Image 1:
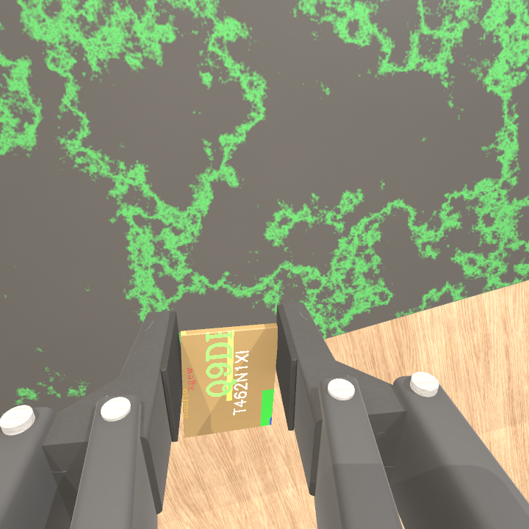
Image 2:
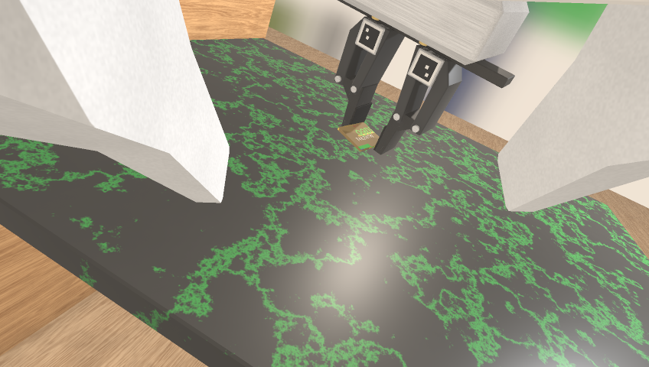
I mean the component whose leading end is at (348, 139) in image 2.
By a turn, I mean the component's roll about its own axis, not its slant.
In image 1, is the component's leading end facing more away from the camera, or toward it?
away
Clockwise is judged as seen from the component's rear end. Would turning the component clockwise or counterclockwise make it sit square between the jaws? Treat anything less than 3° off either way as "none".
clockwise
